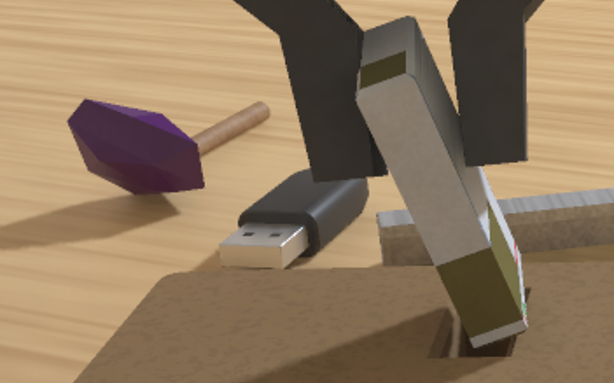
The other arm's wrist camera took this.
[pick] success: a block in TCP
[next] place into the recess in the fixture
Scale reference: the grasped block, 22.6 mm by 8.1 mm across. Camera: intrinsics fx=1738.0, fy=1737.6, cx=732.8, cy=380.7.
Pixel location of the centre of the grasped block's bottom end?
[500, 304]

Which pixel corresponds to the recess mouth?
[481, 321]

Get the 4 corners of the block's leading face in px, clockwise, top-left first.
[477, 277], [517, 263], [524, 332], [481, 347]

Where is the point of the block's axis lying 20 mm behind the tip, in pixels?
[447, 189]

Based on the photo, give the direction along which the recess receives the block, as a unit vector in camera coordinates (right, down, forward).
[0.03, 0.91, 0.41]

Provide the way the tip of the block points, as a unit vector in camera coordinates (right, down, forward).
[0.30, 0.78, 0.55]

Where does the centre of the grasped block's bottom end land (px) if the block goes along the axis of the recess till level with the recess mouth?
[501, 320]

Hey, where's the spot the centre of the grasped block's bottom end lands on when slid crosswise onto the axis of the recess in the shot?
[479, 305]

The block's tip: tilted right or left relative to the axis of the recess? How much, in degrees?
17° right

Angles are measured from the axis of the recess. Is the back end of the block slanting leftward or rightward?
It slants leftward.

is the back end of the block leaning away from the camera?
no

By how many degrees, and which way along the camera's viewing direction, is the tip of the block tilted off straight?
8° away from the camera

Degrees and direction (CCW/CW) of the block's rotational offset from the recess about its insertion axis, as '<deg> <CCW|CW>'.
7 CCW

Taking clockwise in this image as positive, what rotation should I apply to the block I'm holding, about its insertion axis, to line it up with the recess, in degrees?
+7°

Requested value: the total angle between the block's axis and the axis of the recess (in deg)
19
